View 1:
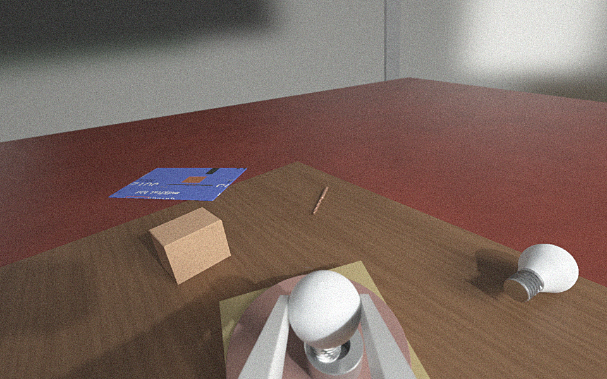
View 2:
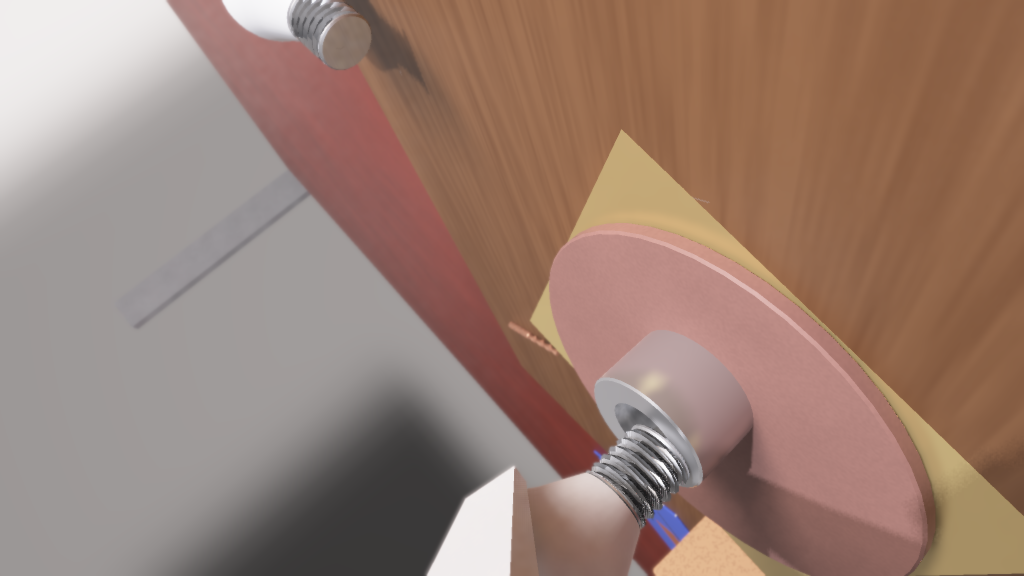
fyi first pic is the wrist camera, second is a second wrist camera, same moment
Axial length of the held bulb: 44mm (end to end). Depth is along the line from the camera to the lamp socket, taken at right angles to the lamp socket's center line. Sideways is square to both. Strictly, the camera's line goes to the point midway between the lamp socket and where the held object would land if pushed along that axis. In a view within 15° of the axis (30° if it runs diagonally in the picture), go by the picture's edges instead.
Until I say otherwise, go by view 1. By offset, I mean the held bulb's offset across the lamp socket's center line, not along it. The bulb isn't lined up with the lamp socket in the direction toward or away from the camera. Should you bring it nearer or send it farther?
Farther
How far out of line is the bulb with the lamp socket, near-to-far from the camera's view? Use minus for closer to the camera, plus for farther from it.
-2.3 mm
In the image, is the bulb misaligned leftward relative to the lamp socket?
Yes
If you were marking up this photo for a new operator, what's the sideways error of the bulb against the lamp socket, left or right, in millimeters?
Left, 3.8 mm
